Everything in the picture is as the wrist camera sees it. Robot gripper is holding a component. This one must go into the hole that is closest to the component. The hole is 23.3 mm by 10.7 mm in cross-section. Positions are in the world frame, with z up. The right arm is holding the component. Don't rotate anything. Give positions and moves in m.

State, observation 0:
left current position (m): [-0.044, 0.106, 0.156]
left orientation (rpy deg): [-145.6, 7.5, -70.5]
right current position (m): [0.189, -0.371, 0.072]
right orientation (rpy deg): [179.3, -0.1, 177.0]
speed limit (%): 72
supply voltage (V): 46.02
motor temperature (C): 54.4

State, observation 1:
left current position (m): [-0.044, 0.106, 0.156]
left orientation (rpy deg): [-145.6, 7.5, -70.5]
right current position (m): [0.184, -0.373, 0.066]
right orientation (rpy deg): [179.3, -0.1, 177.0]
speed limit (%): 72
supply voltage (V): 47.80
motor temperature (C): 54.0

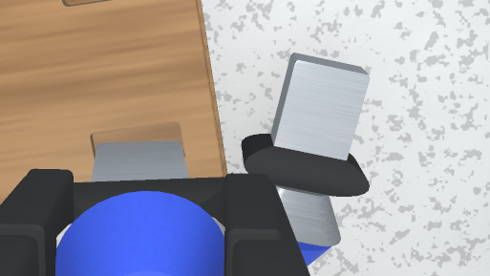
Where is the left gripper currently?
[-0.044, 0.106, 0.156]
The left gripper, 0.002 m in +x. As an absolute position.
[-0.042, 0.106, 0.156]
